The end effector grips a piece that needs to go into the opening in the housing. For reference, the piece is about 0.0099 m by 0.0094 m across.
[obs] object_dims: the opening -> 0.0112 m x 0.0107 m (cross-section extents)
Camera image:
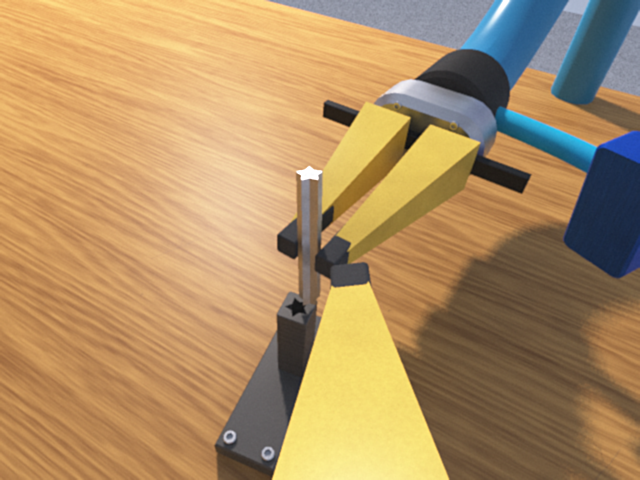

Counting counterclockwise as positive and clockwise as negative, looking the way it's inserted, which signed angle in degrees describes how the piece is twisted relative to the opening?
-13°
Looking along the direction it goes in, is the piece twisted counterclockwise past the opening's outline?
No.
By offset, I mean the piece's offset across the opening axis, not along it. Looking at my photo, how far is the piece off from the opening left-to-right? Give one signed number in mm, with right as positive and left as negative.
+5.5 mm
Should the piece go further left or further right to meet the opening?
left
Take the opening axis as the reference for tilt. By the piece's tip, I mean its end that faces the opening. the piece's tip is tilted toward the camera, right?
yes
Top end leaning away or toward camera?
away
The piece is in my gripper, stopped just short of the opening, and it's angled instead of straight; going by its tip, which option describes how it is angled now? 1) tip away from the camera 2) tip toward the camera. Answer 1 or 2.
2
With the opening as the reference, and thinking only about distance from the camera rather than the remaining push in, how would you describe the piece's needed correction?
Closer to the camera
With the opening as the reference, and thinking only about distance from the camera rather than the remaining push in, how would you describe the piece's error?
Further from the camera than the target
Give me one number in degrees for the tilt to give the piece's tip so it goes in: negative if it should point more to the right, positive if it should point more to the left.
+2°
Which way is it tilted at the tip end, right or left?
right
